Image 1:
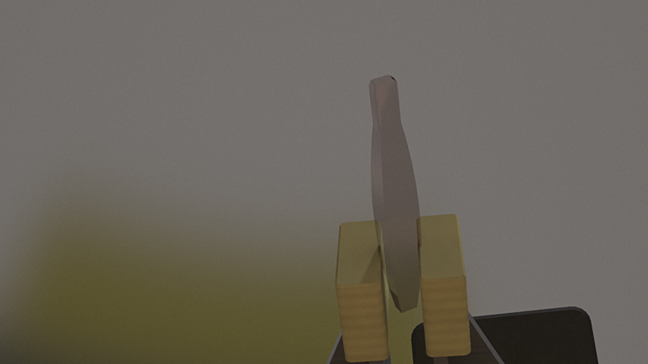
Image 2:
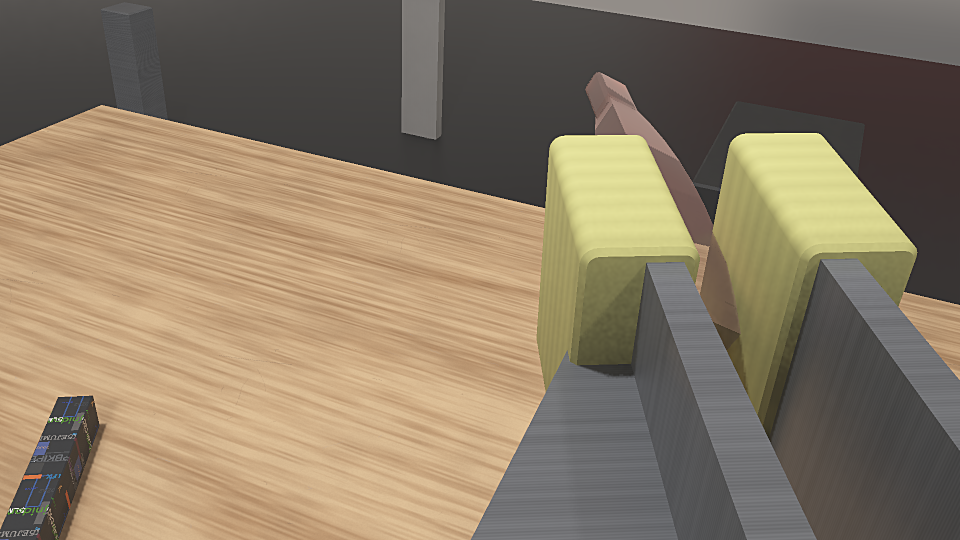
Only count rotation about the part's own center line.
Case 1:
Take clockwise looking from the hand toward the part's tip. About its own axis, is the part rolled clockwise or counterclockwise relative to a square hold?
Clockwise
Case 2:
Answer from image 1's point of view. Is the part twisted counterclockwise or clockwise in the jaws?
Counterclockwise
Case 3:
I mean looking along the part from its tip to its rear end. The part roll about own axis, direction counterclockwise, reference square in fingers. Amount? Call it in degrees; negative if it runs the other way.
+28
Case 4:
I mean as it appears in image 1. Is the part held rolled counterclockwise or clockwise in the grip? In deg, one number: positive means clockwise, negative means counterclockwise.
-28
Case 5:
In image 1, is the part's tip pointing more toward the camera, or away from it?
Toward
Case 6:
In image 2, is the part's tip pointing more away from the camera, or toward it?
Away
